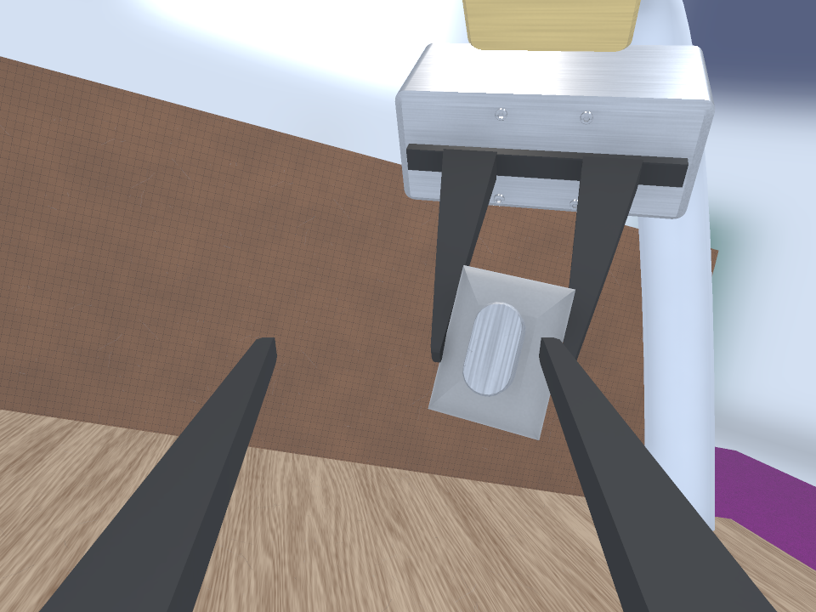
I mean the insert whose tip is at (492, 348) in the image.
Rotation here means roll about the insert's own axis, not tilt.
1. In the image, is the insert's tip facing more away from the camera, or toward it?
toward
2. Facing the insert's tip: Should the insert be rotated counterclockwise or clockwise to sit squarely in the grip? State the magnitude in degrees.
counterclockwise, 6°
